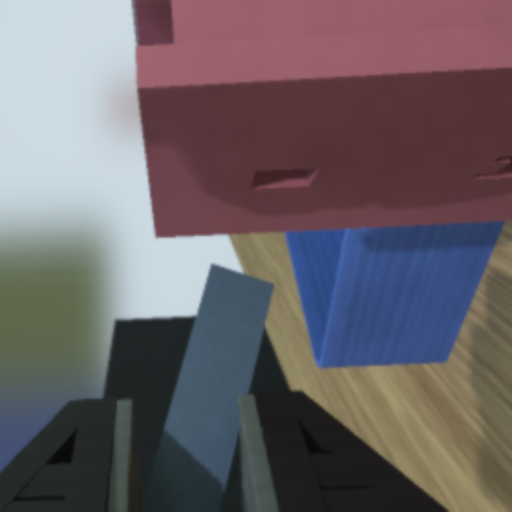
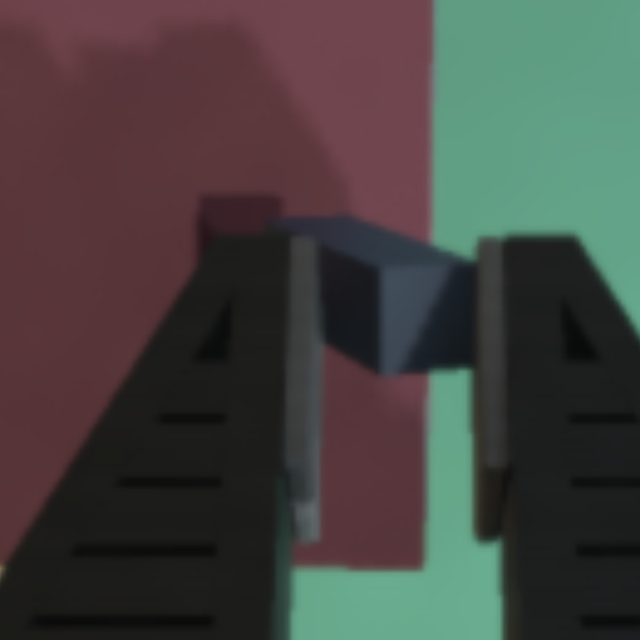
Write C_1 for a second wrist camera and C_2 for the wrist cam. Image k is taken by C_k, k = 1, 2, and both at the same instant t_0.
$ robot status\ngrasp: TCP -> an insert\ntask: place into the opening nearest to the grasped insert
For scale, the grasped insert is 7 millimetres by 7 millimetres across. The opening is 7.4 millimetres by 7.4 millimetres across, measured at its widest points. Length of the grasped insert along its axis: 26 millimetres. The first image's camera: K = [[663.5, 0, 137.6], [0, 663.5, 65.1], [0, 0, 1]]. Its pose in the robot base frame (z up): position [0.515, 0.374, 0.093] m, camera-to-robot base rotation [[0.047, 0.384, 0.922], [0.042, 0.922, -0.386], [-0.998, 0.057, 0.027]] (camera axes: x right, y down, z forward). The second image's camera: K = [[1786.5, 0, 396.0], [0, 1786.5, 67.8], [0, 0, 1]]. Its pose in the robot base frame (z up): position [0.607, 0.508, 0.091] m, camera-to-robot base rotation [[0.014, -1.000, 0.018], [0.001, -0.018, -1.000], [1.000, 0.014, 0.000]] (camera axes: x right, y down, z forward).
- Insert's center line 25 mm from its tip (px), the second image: (426, 317)
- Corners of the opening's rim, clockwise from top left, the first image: (255, 171), (320, 168), (308, 186), (249, 189)
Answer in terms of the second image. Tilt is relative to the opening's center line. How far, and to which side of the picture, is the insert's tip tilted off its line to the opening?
21.1° to the left
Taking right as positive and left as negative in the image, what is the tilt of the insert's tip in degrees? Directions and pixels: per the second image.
-21.1°
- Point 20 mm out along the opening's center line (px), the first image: (309, 360)
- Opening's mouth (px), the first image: (283, 179)
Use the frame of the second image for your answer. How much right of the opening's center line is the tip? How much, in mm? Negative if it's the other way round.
6
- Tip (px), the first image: (240, 278)
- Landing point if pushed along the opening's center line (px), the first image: (230, 181)
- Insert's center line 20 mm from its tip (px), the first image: (188, 474)
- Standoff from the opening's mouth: 11 mm
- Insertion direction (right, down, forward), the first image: [-0.04, -0.89, 0.45]
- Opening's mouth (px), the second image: (238, 238)
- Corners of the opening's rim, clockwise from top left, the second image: (194, 194), (282, 195), (281, 282), (194, 281)
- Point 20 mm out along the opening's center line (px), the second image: (213, 278)
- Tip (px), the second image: (306, 261)
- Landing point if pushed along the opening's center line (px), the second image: (313, 240)
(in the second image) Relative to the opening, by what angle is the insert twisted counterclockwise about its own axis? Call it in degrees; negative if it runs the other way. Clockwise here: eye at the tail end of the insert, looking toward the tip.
0.8
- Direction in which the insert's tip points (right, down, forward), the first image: [0.32, -0.86, 0.40]
